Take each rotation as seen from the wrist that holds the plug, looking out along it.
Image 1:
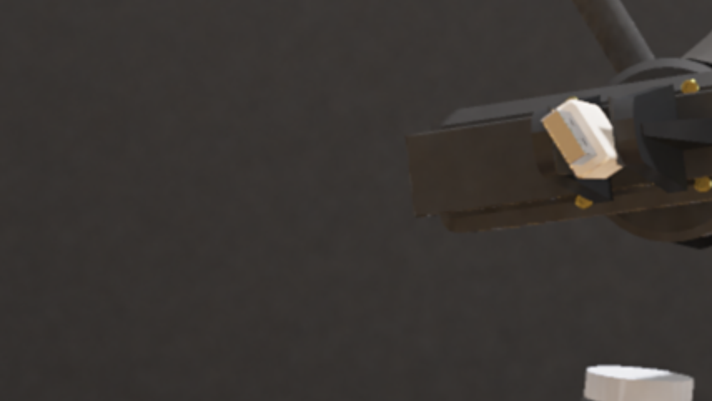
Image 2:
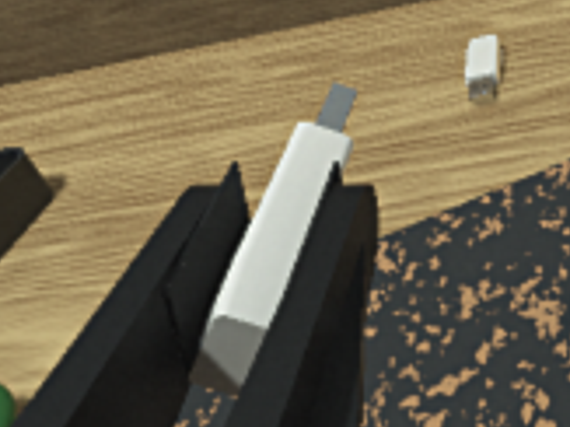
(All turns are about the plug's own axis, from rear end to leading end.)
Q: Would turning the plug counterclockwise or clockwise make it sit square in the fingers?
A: counterclockwise
